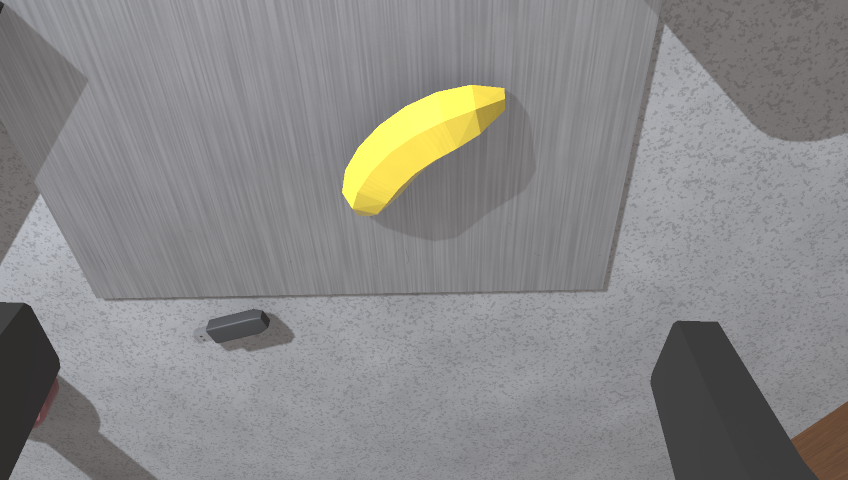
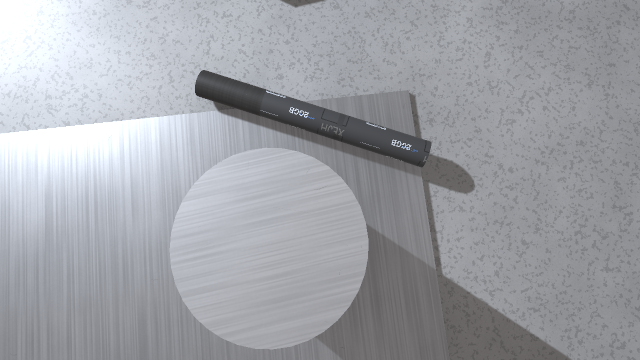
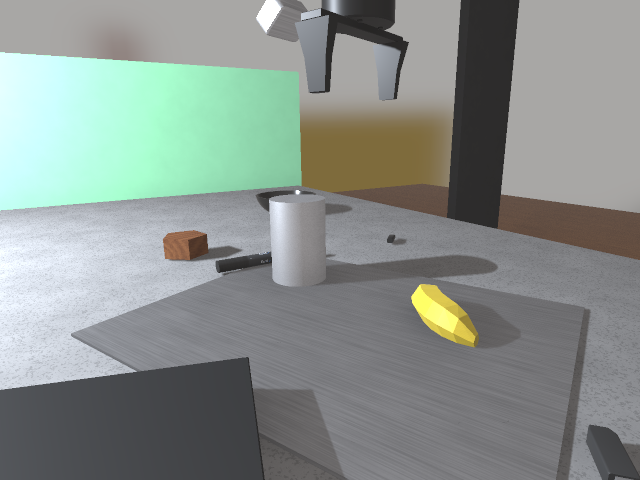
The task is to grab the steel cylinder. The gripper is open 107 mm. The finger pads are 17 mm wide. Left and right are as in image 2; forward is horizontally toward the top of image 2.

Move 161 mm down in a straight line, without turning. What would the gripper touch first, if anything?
Nothing
